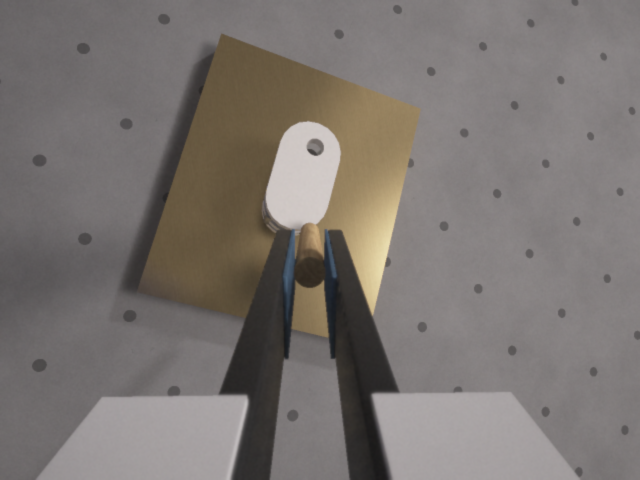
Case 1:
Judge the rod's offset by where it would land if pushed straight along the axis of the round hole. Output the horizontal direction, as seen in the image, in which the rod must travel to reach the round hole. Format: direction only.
right
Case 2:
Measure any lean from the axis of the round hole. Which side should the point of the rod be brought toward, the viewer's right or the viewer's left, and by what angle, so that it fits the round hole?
The viewer's left, 10.2°
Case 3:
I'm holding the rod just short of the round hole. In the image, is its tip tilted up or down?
Up
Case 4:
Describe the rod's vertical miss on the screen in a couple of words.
Too far down
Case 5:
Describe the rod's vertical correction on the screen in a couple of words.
Move it up
